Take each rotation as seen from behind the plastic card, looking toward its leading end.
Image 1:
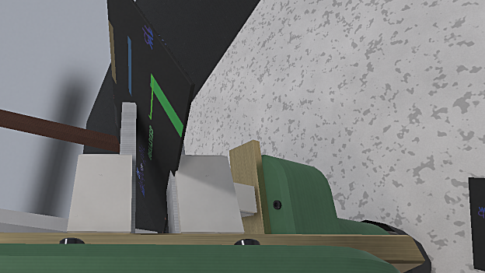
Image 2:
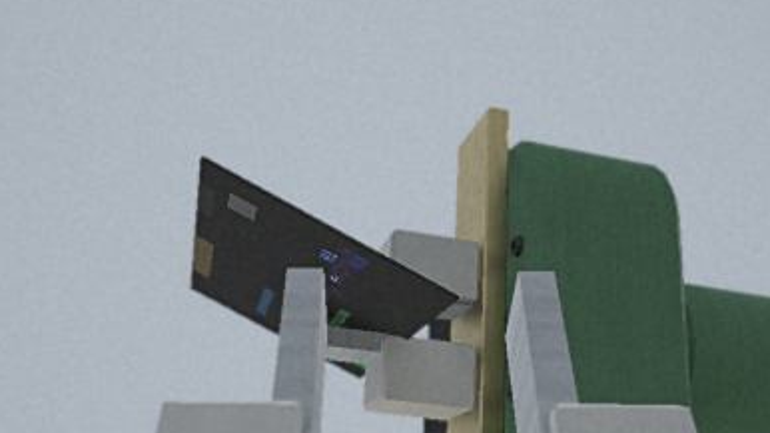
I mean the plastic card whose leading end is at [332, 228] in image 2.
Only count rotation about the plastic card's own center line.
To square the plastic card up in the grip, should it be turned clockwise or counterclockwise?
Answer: clockwise
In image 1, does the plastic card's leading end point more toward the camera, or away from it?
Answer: away
